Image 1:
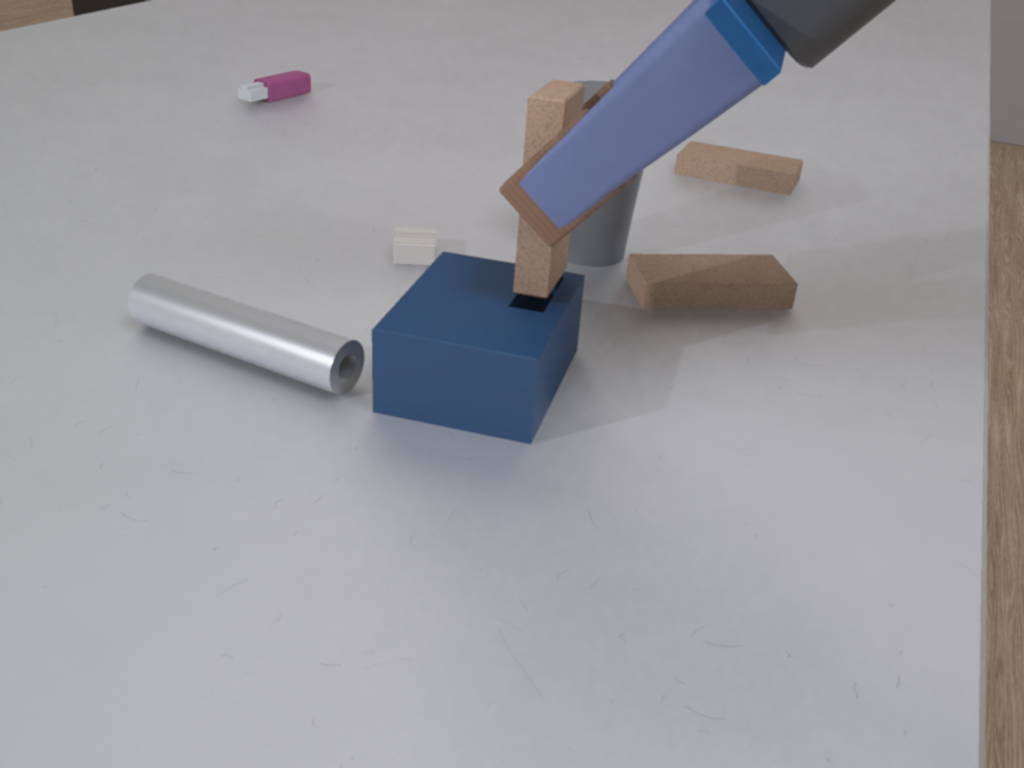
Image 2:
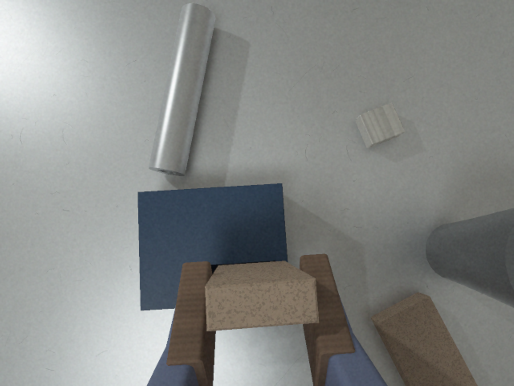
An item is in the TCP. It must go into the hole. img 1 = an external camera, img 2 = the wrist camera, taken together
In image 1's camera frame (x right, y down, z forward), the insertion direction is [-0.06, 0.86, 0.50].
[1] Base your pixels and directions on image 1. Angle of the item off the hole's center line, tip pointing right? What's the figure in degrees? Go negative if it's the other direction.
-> 0
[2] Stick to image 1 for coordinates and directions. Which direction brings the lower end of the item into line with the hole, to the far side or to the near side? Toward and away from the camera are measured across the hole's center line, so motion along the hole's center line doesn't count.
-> near side
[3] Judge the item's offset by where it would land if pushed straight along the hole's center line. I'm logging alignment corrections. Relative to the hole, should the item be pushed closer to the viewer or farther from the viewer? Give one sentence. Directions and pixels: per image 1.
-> It should be pushed closer to the viewer.
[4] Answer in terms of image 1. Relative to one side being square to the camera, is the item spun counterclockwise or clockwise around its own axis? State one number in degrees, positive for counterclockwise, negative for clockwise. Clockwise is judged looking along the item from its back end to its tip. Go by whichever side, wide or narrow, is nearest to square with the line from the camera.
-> -12
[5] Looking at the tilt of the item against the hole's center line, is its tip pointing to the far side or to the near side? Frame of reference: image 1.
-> near side
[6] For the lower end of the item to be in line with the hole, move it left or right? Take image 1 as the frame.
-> left
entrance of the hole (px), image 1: (537, 291)
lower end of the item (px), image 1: (540, 280)
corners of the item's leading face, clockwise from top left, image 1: (536, 264), (564, 269), (545, 298), (515, 293)
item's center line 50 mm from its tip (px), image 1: (553, 141)
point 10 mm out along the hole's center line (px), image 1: (539, 265)
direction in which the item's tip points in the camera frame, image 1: [-0.07, 0.88, 0.47]
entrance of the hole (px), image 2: (242, 276)
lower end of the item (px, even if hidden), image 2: (252, 276)
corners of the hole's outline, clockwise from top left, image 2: (208, 264), (275, 260), (277, 287), (209, 292)
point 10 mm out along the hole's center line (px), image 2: (242, 279)
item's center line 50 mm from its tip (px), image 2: (258, 294)
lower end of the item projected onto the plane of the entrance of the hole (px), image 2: (252, 275)
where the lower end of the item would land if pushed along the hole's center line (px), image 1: (540, 286)
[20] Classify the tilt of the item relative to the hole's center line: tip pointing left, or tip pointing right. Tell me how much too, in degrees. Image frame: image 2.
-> left, 2°
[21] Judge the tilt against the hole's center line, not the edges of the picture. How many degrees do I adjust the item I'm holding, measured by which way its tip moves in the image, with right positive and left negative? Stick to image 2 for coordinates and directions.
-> 2°
